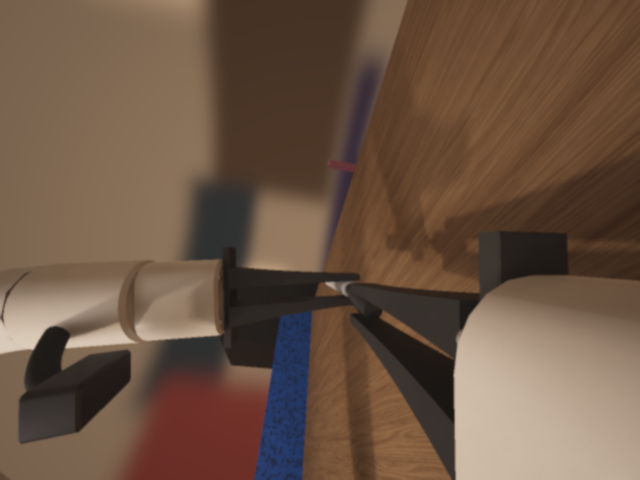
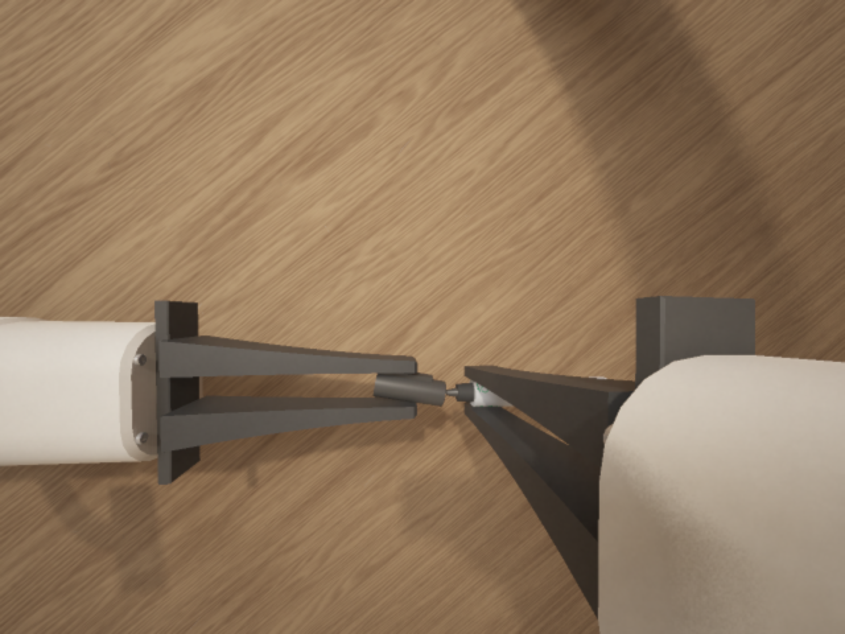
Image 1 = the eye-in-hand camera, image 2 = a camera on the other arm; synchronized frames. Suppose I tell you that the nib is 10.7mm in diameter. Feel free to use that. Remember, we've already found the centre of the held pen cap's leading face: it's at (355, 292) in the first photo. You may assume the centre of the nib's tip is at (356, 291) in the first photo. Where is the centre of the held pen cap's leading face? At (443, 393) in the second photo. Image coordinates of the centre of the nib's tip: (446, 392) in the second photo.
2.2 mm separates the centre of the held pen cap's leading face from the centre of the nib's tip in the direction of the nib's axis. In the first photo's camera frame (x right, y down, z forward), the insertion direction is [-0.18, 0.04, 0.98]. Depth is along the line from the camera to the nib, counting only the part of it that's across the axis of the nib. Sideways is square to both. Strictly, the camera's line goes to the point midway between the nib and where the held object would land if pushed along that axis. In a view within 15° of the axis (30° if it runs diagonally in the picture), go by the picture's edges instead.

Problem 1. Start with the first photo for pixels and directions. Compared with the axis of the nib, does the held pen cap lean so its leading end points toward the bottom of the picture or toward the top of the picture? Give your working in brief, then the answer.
Leading end at (355, 292)
30 mm back along its center line: (369, 306)
If it were straight, that would be at (369, 299)
The difference has a component of 6.4 px toward the bottom of the picture
At about 1.41 px/mm, that's 6.4 / 1.41 = 4.5 mm
Its tail end leans asin(4.5 / 30) = 9° that way, so its leading end points toward the top of the picture
=> up
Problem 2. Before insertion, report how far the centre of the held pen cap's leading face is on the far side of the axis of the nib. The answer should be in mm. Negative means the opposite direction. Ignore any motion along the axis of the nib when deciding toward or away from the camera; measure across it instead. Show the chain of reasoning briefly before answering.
The first photo: leading end at (355, 292), nib at (356, 291)
The second photo: leading end at (443, 393), nib at (446, 392)
Let g be the gap along the axis, d the offset away from the first photo's camera, and s the offset downward in the first photo
s ≈ 0.5 mm
In the first photo it looks -0.6 mm out along the axis: 0.37 g + 0.93 d = -0.6
In the second photo it looks 1.9 mm out along the axis: 0.98 g + 0.14 d - 0.12 s = 1.9
Solving: g = 2.2 mm, d = -1.5 mm
=> -1.5
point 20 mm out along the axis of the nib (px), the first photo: (365, 296)
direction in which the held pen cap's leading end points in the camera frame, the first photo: [-0.17, -0.13, 0.98]
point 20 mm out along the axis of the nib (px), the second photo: (410, 393)
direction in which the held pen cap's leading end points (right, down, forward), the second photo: [0.98, 0.18, 0.11]
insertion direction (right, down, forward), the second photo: [0.99, 0.01, 0.10]
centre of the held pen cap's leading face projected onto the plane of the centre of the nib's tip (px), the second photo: (447, 393)
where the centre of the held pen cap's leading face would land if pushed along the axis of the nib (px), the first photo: (354, 291)
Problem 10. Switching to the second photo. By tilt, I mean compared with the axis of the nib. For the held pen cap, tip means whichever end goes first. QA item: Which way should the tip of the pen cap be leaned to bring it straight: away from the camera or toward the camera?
The tip should be leaned 3° toward the camera.
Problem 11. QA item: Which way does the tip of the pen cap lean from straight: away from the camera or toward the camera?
The tip leans 3° away from the camera.
